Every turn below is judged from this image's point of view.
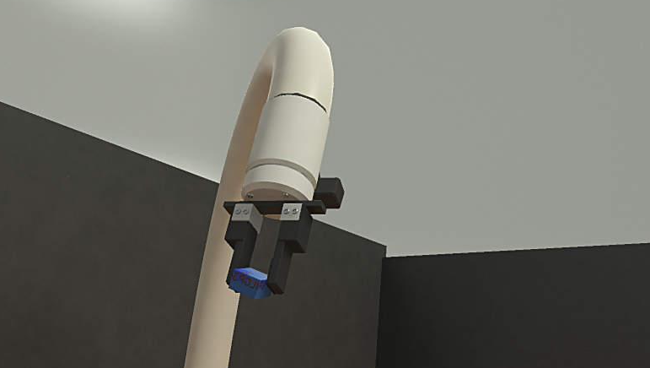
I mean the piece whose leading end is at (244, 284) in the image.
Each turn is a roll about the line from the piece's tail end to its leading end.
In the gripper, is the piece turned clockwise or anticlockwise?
clockwise
